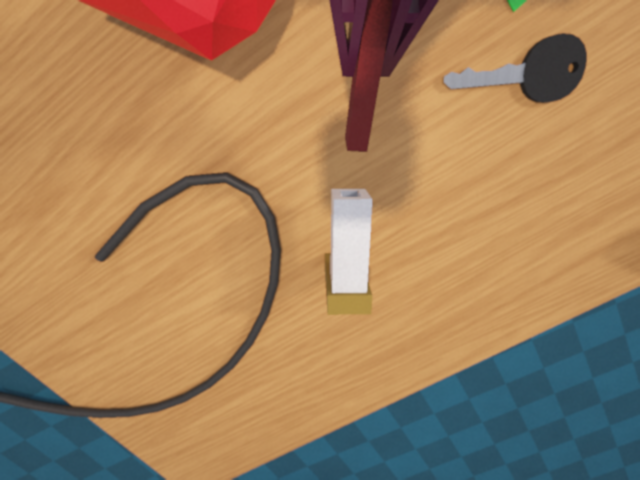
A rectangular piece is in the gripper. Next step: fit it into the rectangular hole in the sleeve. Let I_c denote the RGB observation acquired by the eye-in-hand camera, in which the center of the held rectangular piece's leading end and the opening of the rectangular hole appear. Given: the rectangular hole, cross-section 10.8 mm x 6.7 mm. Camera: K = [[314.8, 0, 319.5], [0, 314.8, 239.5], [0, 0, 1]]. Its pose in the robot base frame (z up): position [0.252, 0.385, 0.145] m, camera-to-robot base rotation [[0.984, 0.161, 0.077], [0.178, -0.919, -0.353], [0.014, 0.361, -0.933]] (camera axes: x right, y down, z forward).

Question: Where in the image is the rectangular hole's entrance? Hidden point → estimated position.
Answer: (350, 193)

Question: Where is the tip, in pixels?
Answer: (355, 145)

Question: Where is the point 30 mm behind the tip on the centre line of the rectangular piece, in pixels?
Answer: (371, 36)

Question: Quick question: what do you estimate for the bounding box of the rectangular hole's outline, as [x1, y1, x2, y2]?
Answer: [340, 190, 361, 197]

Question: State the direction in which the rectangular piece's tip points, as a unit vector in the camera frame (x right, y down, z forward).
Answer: [-0.07, 0.76, 0.64]

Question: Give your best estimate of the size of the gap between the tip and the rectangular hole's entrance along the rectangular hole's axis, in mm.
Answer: 18.0 mm

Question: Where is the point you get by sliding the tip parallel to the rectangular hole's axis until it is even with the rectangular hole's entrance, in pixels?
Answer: (353, 199)

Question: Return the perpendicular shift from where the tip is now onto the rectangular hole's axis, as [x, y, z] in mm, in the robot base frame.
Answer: [-0.1, 0.0, -8.6]

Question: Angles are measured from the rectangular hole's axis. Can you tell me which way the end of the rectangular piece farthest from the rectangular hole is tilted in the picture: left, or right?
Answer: Right

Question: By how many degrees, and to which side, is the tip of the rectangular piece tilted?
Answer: 6° to the left

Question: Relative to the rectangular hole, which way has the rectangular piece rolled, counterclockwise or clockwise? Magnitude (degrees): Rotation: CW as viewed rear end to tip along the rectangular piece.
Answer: 0 degrees

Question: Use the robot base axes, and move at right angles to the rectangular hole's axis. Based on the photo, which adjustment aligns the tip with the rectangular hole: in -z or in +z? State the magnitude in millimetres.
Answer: -z, 8.6 mm

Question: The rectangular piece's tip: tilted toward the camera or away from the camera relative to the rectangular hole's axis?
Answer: away

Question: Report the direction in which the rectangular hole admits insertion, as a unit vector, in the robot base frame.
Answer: [0.18, -0.98, 0.00]

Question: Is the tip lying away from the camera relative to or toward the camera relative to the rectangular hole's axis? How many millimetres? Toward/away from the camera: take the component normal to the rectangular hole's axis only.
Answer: toward, 8.6 mm

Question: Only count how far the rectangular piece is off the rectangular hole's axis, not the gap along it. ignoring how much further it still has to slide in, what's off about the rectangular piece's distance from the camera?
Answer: it's too close
